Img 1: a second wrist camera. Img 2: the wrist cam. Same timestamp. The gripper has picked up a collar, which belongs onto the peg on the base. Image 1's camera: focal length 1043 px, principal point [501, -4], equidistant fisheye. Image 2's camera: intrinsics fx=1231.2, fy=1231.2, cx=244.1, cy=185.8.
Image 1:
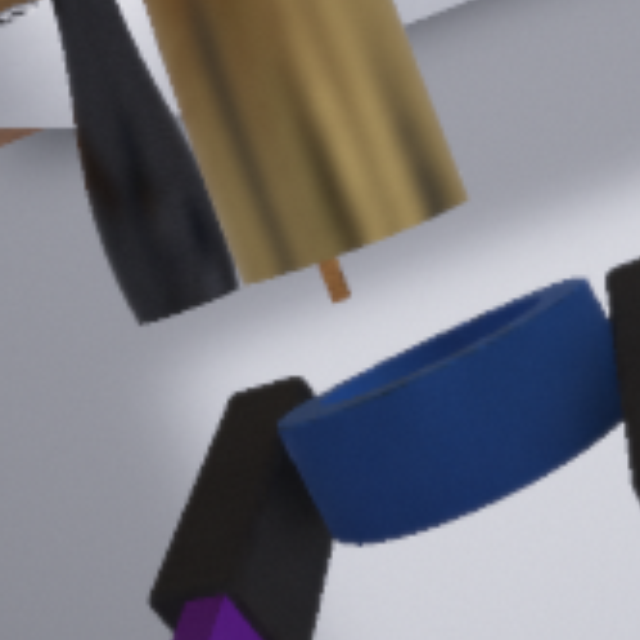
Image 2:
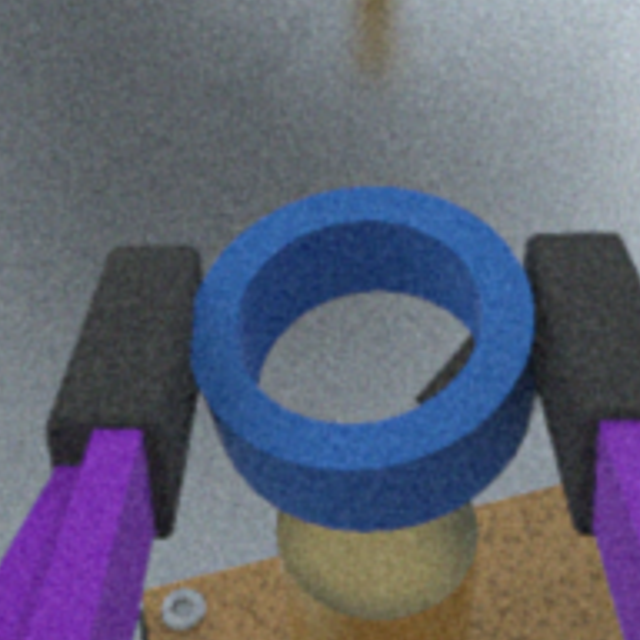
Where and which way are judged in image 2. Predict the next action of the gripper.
Swing the collar's rear end 6° to the right and 4° away from the viewer, pivoting on its leading end. Move the collar 9 mm toward the viewer. Then push it straight on.
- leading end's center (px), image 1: [431, 351]
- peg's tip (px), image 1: [356, 241]
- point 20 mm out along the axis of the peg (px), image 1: [439, 446]
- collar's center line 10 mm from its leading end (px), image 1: [477, 441]
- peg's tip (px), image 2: [376, 524]
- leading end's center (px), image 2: [371, 384]
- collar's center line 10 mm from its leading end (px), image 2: [359, 328]
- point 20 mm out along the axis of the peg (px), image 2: [372, 414]
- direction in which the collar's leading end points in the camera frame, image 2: [0.19, 0.66, 0.72]
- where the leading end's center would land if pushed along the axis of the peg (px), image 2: [373, 455]
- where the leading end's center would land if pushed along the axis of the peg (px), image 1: [381, 226]
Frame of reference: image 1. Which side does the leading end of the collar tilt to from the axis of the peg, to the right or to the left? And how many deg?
4° left
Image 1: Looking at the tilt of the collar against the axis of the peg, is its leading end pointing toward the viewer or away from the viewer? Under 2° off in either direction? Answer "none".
away
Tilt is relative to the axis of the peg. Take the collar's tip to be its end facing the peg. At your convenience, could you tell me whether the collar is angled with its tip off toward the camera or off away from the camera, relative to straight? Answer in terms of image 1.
Away
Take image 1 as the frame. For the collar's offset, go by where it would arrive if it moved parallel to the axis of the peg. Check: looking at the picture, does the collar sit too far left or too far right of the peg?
Too far right
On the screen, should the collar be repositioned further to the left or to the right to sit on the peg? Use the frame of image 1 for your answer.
It should be repositioned further to the left.
